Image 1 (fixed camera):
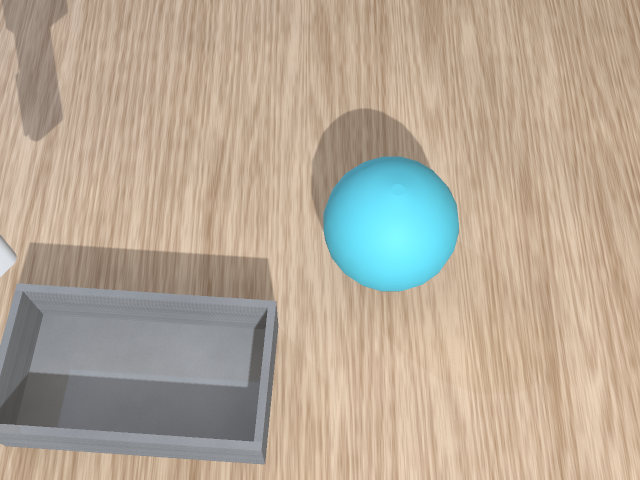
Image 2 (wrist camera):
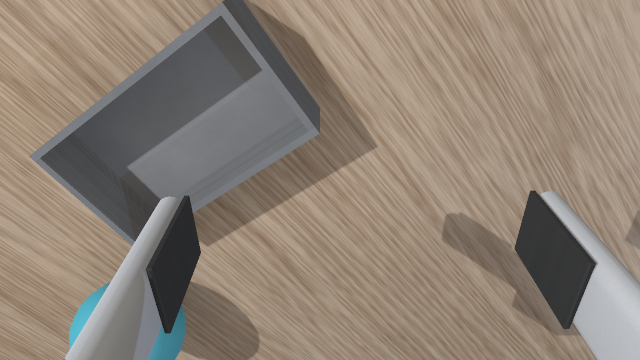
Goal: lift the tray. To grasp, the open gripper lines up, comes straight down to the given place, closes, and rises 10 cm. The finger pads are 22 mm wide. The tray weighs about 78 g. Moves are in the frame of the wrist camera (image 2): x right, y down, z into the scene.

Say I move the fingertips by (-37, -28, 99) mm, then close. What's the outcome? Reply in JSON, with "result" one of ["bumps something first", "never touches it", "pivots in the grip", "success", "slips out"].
{"result": "success"}
